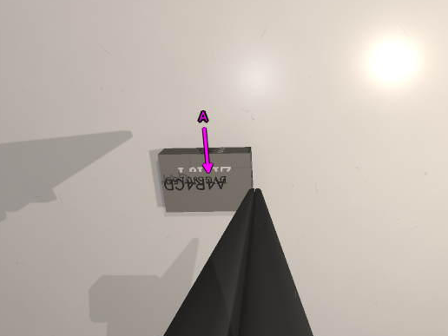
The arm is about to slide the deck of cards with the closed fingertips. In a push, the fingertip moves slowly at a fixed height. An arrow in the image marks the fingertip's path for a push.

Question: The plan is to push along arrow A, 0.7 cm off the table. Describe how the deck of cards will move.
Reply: It slides along with almost no turn.
